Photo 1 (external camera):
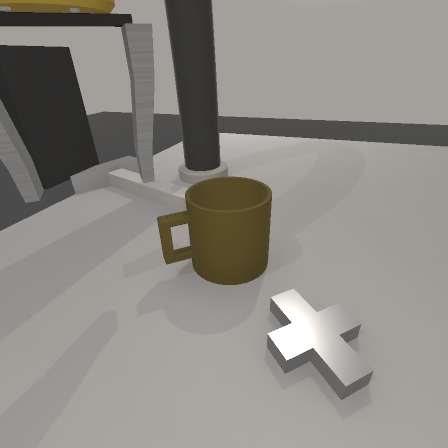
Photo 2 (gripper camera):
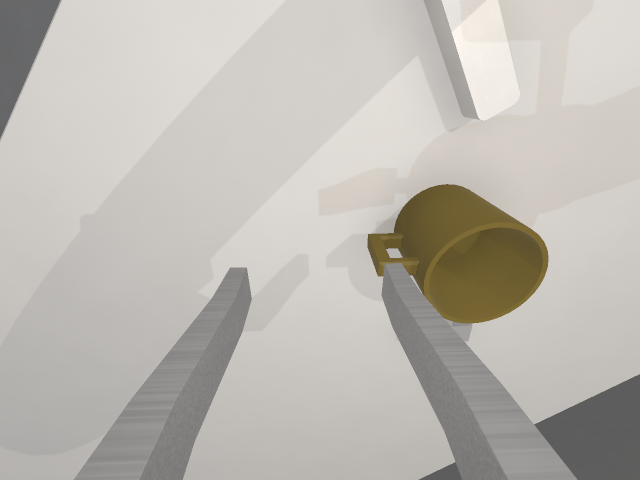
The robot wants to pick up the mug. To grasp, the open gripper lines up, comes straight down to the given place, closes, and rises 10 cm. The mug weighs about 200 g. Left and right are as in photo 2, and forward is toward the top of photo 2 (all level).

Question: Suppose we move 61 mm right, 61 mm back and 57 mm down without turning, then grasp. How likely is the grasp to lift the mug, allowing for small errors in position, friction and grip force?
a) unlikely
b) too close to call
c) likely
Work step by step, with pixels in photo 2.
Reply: Open fingertips: (342, 300) and (431, 297)
Their height above the table: 42 mm
Way in: a finger hits the mug at (453, 318).
Answer: a

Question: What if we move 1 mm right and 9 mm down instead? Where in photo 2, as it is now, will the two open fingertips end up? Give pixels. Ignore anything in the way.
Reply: (254, 274) and (381, 270)

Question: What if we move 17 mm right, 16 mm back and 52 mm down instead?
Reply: (287, 259) and (387, 256)

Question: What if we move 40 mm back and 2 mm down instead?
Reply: (257, 333) and (376, 329)

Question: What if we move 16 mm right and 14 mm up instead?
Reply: (274, 299) and (418, 295)
